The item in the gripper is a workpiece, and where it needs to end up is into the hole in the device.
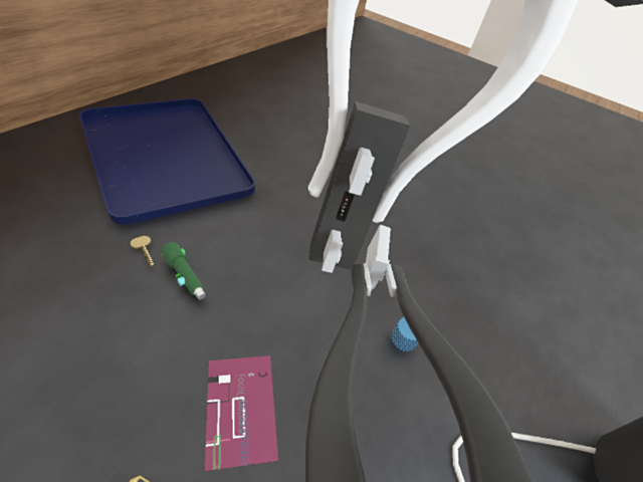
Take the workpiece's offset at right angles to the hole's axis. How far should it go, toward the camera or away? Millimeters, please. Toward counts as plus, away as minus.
+5.9 mm
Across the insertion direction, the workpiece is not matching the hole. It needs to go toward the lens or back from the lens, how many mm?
Toward the lens, 5.9 mm.
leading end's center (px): (378, 238)
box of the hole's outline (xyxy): [335, 190, 355, 222]
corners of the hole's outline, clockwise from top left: (344, 190), (355, 193), (344, 222), (335, 219)
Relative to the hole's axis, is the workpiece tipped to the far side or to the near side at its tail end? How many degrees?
11.7 degrees to the far side
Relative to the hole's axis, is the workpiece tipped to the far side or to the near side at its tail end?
far side
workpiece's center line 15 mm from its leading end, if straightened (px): (382, 258)
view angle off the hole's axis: 26.7 degrees
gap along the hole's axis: 2.17 cm
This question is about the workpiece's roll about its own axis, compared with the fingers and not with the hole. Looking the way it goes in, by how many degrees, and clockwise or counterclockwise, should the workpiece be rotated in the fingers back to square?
It should be rotated 13.8° counterclockwise back to square.
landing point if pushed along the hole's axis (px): (373, 213)
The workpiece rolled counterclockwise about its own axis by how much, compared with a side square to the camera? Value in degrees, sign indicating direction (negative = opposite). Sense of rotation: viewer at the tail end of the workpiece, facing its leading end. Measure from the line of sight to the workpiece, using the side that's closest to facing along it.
-16.1
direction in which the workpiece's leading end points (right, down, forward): [0.18, -0.70, 0.69]
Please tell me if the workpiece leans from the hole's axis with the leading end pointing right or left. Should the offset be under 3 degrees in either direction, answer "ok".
right
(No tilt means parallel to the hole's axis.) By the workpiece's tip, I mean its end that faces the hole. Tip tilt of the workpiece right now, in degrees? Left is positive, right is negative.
-11.6°
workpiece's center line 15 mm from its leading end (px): (375, 264)
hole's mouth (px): (344, 206)
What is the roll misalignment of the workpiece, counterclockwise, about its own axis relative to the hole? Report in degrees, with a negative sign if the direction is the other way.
-0.2
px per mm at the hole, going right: 2.2
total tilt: 16.4 degrees
